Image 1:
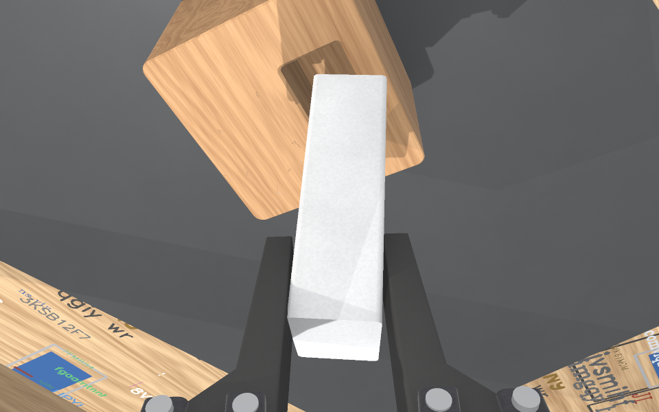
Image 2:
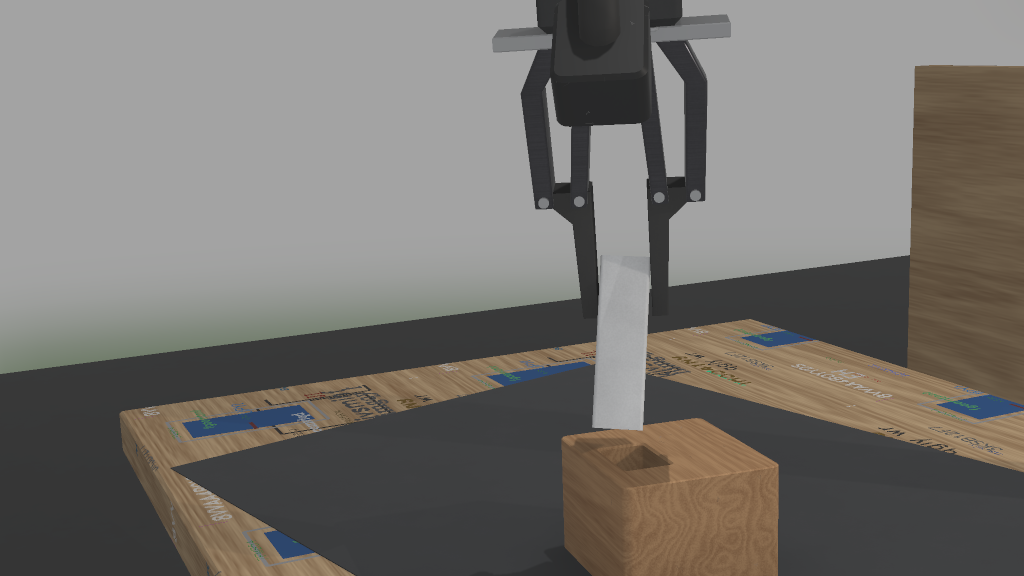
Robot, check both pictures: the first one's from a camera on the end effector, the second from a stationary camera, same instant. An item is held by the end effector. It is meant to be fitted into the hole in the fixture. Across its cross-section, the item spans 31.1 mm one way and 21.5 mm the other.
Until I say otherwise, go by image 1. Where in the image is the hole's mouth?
(329, 95)
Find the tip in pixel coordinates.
(350, 110)
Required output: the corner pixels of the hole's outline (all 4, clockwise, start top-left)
(278, 69), (339, 41), (378, 119), (321, 141)
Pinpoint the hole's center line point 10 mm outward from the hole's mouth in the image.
(329, 110)
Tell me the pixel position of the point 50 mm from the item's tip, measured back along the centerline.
(341, 253)
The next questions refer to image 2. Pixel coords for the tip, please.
(618, 429)
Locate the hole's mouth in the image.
(634, 456)
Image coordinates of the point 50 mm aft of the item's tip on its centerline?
(623, 314)
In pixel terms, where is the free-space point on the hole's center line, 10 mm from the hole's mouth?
(634, 434)
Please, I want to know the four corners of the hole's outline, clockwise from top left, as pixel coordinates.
(597, 449), (642, 442), (672, 463), (625, 470)
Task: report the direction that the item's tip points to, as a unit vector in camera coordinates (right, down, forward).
[-0.06, 0.99, -0.10]
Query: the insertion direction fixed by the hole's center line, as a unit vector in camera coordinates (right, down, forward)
[0.04, 0.98, 0.20]
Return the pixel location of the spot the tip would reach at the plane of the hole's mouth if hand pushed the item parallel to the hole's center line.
(618, 457)
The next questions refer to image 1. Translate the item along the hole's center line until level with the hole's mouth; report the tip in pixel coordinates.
(350, 89)
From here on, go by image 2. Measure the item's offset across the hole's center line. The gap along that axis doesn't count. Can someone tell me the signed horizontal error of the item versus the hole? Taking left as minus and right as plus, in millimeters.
-7 mm
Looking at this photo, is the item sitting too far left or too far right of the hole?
It's sitting too far left.
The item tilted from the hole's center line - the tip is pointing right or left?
left
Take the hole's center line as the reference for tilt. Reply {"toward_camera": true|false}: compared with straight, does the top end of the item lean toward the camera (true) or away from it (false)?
{"toward_camera": false}
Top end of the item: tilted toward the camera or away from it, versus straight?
Away
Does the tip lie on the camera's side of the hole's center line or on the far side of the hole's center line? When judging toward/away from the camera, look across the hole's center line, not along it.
camera's side
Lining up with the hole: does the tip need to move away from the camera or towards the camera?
away
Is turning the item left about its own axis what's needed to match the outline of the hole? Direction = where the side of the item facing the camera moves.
no
